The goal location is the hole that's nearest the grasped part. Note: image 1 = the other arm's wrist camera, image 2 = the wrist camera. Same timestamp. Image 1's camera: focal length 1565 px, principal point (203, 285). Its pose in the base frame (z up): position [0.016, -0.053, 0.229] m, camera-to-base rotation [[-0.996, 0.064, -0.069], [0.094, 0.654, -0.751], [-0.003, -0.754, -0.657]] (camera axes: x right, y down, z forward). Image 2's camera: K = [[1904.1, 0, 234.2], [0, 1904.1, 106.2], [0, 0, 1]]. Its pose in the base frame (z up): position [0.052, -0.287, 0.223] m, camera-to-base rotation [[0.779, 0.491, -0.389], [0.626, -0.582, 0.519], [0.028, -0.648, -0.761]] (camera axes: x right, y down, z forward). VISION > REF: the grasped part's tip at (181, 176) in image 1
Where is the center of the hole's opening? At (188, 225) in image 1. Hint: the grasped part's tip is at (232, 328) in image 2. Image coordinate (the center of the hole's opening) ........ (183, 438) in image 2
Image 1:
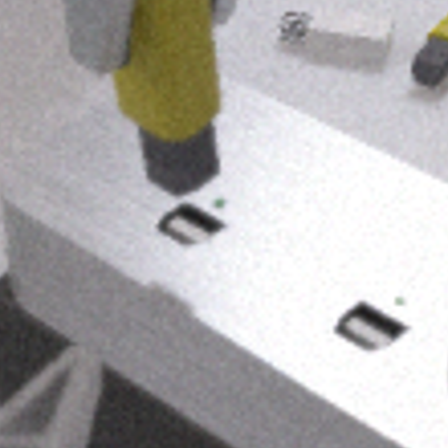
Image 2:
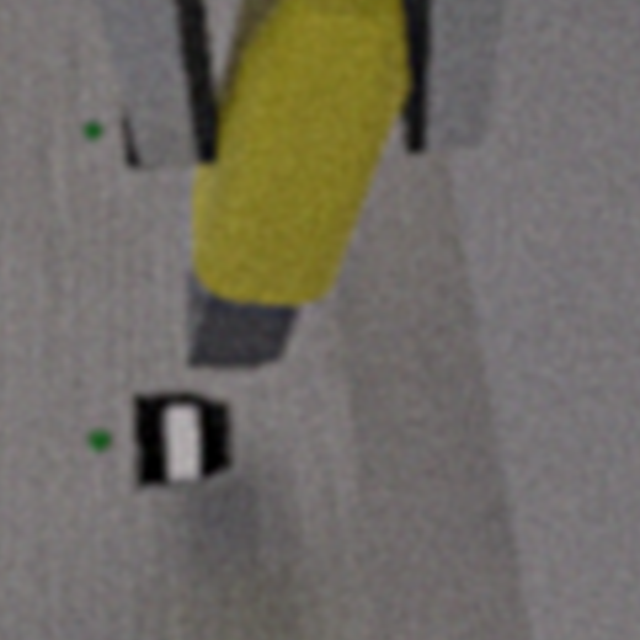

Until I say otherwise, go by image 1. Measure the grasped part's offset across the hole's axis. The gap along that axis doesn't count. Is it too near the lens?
Yes

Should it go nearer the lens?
No

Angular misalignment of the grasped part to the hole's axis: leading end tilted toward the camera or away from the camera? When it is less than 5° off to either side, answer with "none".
away

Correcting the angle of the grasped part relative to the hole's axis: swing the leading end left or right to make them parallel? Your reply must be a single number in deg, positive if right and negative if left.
-5.9

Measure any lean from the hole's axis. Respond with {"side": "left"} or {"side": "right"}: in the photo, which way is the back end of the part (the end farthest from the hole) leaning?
{"side": "left"}
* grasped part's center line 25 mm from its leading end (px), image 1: (158, 29)
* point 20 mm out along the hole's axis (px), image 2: (185, 295)
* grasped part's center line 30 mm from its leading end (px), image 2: (313, 70)
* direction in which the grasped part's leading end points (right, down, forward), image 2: [-0.17, 0.64, 0.75]
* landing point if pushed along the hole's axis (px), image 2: (228, 410)
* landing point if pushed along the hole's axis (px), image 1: (182, 245)

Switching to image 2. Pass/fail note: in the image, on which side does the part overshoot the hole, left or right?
Right

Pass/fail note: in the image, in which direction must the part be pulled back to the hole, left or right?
Left
